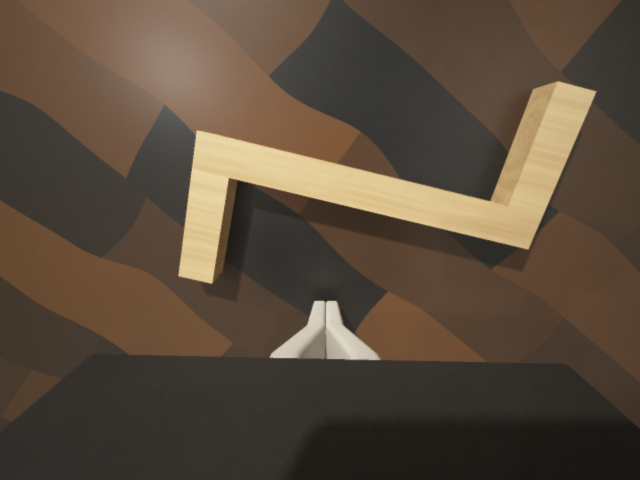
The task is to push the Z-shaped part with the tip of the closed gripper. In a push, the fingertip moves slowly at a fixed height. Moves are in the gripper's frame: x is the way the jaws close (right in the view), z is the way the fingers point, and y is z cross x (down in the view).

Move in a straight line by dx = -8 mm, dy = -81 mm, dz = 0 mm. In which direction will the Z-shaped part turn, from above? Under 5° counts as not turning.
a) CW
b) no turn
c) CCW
a

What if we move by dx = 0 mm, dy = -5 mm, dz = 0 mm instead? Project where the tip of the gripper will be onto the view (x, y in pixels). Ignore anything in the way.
[325, 308]
